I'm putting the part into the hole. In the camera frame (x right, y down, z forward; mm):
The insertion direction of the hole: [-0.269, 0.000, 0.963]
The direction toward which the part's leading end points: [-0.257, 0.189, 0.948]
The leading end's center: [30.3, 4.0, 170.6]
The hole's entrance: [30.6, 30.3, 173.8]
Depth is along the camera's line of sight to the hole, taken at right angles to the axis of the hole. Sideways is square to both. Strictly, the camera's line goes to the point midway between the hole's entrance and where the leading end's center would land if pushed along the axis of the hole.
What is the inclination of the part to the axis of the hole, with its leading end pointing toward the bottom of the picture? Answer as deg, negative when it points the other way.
11
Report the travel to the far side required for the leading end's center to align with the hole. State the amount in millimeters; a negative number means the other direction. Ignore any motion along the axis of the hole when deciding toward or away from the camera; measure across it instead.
7
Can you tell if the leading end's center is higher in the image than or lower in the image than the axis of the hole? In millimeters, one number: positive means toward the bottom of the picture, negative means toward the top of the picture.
-25
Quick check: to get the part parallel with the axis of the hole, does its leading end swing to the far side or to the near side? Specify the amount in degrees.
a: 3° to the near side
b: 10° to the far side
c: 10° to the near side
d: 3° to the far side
a
